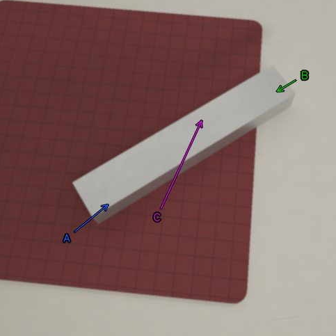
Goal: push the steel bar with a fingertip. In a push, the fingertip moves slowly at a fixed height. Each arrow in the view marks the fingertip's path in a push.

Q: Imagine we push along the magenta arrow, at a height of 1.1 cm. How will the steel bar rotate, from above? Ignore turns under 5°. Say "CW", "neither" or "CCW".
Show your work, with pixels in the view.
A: The push goes from [161, 208] to [201, 121].
In the view, it goes mostly up.
The center of mass is at [188, 141].
The push's line passes through the center of mass.
Pushing up, through the center of mass, slides it with almost no turn.
Answer: neither
